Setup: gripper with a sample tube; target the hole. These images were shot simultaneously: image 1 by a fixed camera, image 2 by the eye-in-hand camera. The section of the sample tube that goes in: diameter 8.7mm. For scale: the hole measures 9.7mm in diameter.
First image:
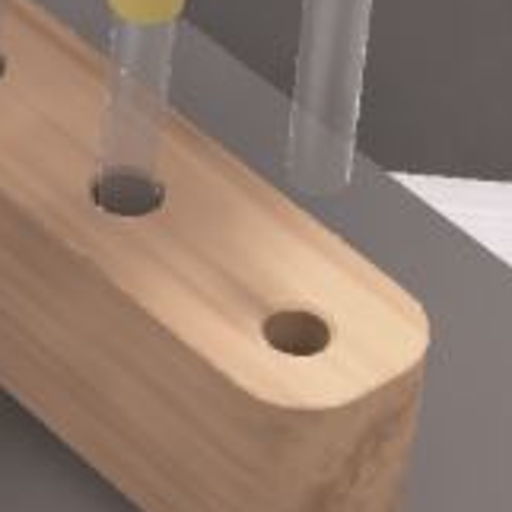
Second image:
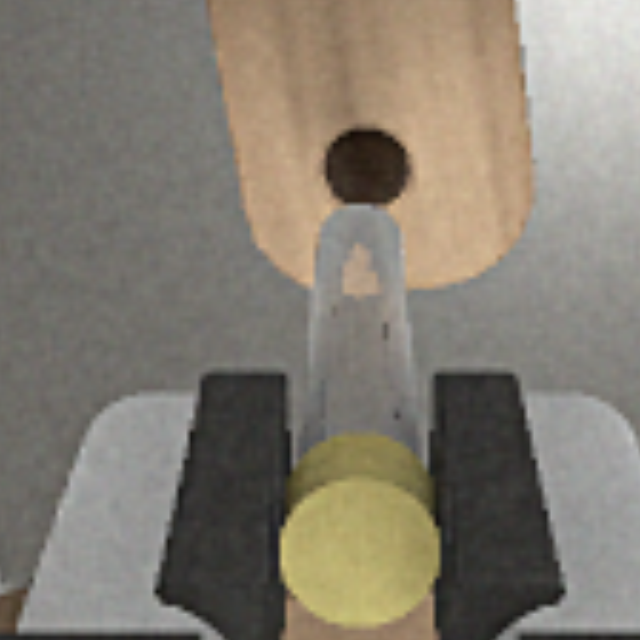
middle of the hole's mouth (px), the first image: (297, 328)
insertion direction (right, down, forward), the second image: [0.04, -0.44, 0.90]
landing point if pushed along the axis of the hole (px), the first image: (296, 323)
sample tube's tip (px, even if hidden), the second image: (359, 243)

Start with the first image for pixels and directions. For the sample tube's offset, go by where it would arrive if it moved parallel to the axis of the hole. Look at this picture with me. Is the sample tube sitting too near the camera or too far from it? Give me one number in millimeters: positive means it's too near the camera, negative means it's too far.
-1.0 mm

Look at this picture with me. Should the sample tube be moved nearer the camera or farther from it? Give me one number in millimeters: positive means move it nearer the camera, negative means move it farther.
+1.0 mm

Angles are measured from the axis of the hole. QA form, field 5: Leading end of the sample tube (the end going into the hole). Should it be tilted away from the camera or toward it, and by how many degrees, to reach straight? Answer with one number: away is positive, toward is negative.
5.3°

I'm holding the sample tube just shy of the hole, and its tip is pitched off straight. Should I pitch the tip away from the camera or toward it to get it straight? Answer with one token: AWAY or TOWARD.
AWAY
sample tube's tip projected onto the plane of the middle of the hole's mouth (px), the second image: (370, 163)
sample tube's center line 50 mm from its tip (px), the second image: (359, 404)
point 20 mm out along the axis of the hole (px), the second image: (358, 229)
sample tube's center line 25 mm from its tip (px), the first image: (334, 25)
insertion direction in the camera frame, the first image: [-0.01, 0.79, 0.62]
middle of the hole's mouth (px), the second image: (366, 170)
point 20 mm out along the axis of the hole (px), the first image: (312, 222)
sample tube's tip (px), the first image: (317, 178)

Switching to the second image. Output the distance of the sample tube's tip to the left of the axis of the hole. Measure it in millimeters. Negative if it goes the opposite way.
-0.4
